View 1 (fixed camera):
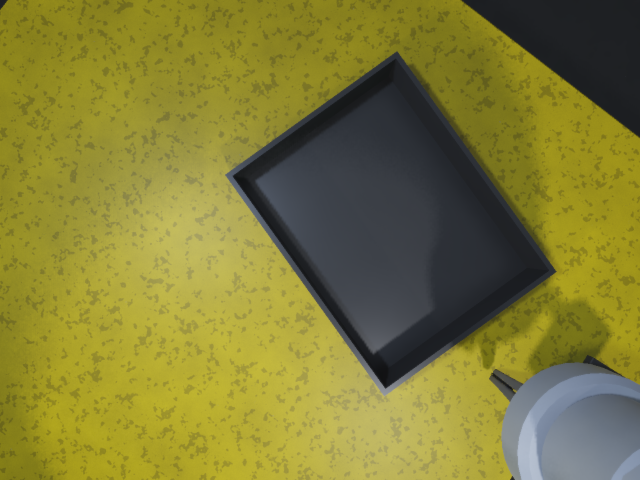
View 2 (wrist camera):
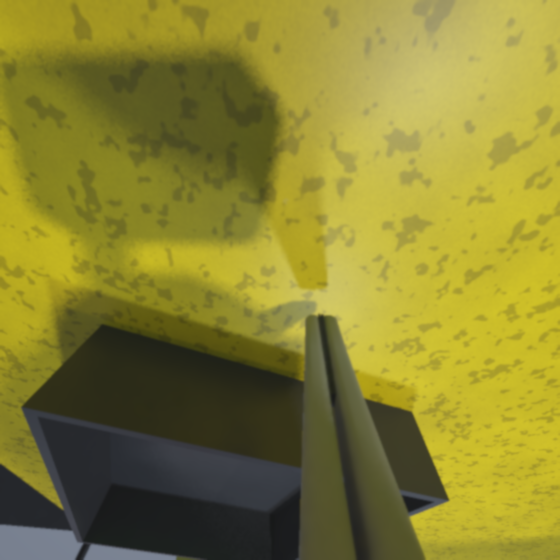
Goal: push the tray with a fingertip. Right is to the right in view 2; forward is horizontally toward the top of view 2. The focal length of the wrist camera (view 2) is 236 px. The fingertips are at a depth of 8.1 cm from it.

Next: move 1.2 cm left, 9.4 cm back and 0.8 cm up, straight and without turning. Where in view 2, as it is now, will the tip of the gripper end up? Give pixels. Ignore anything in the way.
(282, 462)

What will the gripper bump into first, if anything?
The tray
